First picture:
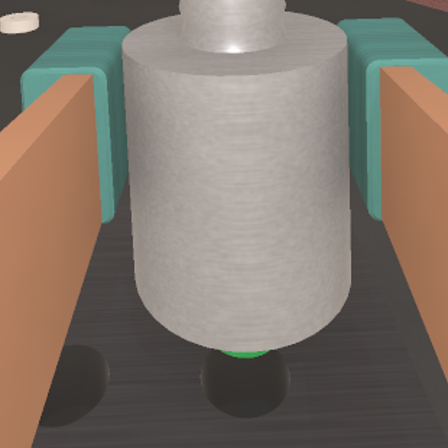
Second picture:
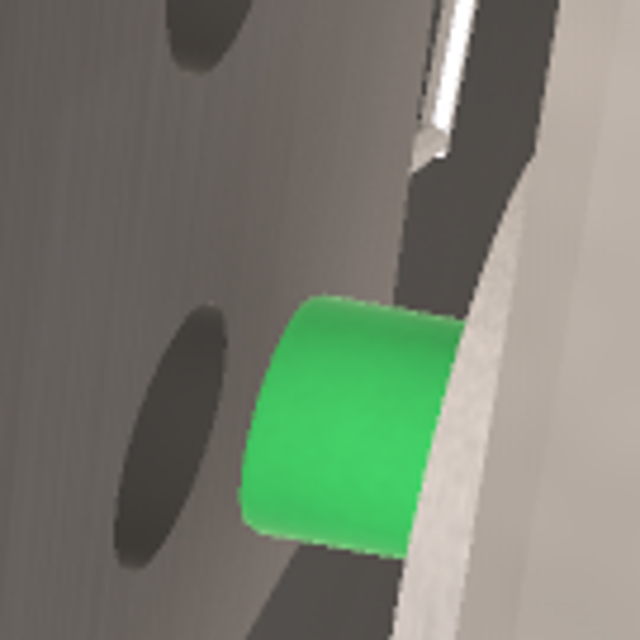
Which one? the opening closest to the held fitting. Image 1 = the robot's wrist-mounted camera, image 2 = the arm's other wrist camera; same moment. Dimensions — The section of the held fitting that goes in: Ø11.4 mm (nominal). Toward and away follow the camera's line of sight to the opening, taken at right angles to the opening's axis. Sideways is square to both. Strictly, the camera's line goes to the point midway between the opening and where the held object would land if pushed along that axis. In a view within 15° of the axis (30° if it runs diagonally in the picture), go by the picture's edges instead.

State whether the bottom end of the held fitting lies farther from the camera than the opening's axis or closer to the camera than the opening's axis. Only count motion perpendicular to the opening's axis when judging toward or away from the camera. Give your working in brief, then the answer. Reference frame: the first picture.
The first picture: leading end at (244, 325), opening at (244, 374)
The second picture: leading end at (283, 409), opening at (173, 434)
Let g be the gap along the axis, d the offset away from the first picture's camera, and s the offset to the right in the first picture
s ≈ 0.1 mm
In the first picture it looks 5.5 mm out along the axis: 0.71 g + 0.7 d = 5.5
In the second picture it looks 4.6 mm out along the axis: 0.96 g + 0.23 d + 0.15 s = 4.6
Solving: g = 3.8 mm, d = 4.0 mm
Answer: farther
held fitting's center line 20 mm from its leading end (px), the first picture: (239, 193)
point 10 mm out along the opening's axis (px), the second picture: (383, 472)
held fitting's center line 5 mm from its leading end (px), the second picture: (383, 428)
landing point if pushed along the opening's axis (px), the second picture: (206, 395)
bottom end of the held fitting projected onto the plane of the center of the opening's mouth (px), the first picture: (245, 349)
